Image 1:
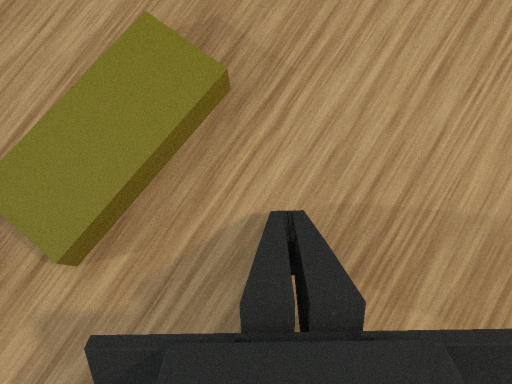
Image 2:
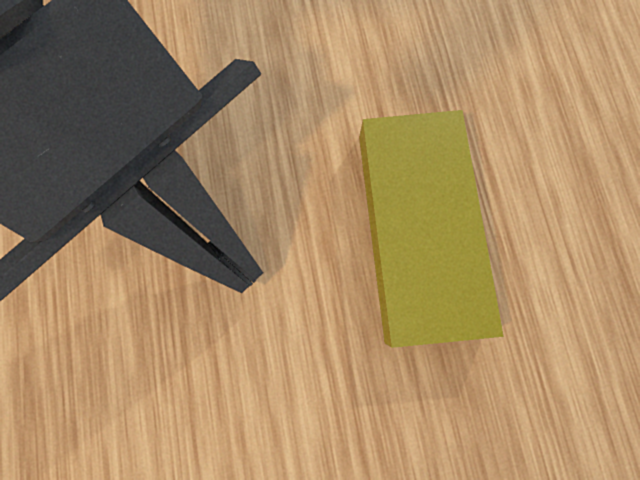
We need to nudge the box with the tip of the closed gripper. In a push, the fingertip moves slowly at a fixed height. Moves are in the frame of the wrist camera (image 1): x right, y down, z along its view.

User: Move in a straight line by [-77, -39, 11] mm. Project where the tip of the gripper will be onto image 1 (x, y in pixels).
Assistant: [124, 144]

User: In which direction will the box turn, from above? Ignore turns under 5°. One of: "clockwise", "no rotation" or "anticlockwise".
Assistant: no rotation
